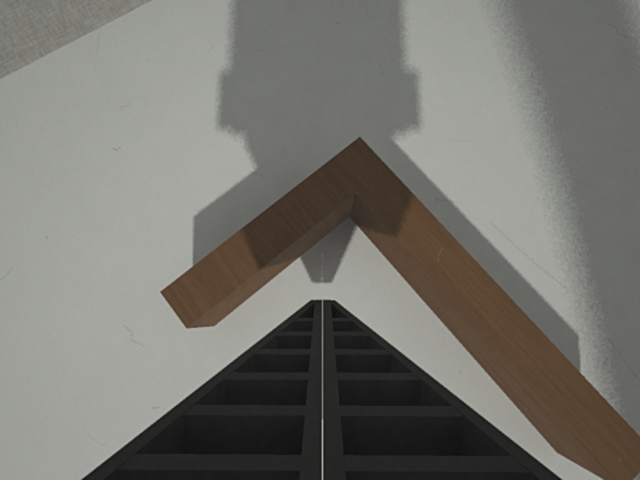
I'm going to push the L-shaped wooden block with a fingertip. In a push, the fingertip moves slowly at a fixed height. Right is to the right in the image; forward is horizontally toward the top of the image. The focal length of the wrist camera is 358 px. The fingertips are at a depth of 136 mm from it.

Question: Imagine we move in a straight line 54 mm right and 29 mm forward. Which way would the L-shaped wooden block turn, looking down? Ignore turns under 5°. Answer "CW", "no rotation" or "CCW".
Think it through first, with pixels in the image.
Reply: The push goes from (322, 321) to (458, 246).
In the image, it goes mostly right.
The center of mass is at (391, 280). Projected to the push's height, it's at (395, 278).
The push's line passes through the center of mass.
Pushing right, through the center of mass, slides it with almost no turn.
Answer: no rotation
